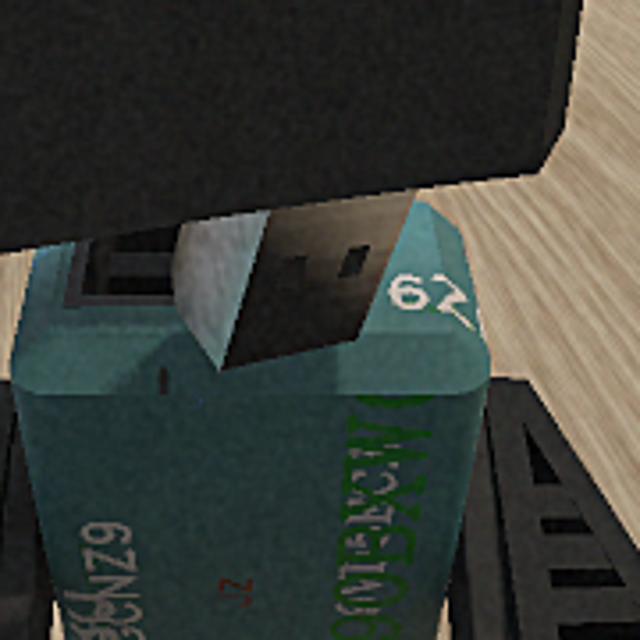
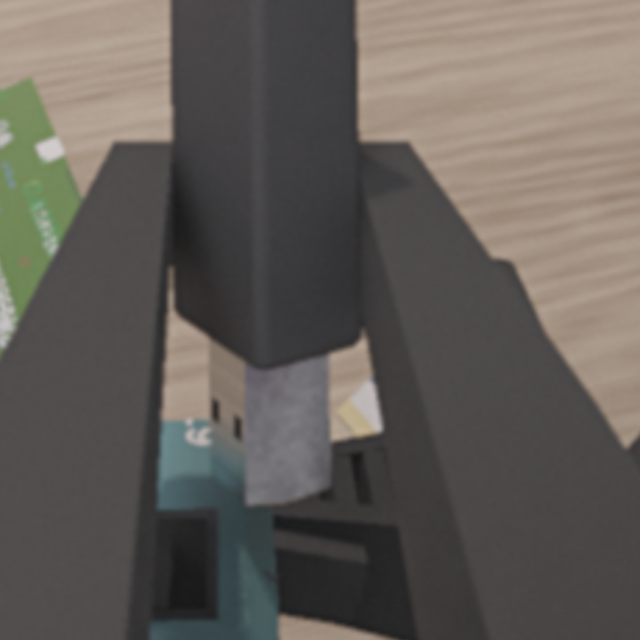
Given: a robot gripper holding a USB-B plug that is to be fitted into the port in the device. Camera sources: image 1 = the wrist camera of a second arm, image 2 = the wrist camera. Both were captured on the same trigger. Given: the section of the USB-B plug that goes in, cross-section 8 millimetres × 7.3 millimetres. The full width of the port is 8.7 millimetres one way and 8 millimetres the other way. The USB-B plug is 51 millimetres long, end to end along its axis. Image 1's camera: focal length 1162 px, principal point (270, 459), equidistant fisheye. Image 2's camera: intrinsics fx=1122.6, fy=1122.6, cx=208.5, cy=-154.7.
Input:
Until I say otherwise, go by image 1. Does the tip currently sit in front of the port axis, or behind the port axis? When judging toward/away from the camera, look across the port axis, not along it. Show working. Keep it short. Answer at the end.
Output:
Image 1: tip at (252, 309), port at (163, 252)
Image 2: tip at (265, 479), port at (155, 562)
Let g be the gap along the axis, d the offset away from image 1's camera, and s the offset to the right in image 1
s ≈ 4.6 mm
In image 1 it looks -3.1 mm out along the axis: 0.81 g + 0.59 d - 0.03 s = -3.1
In image 2 it looks 9.2 mm across the axis (right is positive): -1.0 d + 0.03 s = 9.2
Solving: g = 2.9 mm, d = -9.1 mm
Answer: In front

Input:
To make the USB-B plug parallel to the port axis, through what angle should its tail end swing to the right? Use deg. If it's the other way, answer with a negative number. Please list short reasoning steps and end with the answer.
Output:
Tip at (252, 309)
10 mm back along its center line: (305, 142)
If it were straight, that would be at (252, 135)
The difference has a component of 53.4 px to the right
At about 22.55 px/mm, that's 53.4 / 22.55 = 2.4 mm
Its tail end leans asin(2.4 / 10) = 14° that way, so its tip points to the left
Answer: -14

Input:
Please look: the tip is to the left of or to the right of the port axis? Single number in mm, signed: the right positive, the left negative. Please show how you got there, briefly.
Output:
Tip at (252, 309), port at (163, 252)
Gap along the axis ≈ 2.9 mm
Pushed straight in, it lands at (252, 353)
Its miss has a component of 84.9 px to the right
Scale that way ≈ 18.49 px/mm
Offset = 84.9 / 18.49 = 4.6 mm
Answer: +4.6

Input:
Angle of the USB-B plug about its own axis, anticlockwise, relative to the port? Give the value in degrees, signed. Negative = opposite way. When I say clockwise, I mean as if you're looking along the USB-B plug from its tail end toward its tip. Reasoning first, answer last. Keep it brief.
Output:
Across its tip, its midline runs from (182, 323) to (317, 297)
Matched to the port, that would run from (172, 295) to (329, 324)
So it's rolled about 31° anticlockwise
Answer: +31

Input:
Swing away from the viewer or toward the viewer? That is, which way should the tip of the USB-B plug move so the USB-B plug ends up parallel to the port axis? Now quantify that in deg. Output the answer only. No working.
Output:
Toward, 1°
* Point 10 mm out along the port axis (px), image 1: (155, 98)
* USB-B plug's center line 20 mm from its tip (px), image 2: (262, 230)
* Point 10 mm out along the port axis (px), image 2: (151, 449)
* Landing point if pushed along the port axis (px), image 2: (266, 510)

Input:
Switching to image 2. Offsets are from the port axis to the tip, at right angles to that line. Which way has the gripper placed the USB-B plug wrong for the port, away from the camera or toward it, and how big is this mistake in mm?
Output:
Away from the camera, 4.9 mm.

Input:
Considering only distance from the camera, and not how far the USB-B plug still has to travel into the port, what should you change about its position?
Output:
Move it closer to the camera

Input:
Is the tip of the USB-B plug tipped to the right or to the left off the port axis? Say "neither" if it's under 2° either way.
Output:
neither
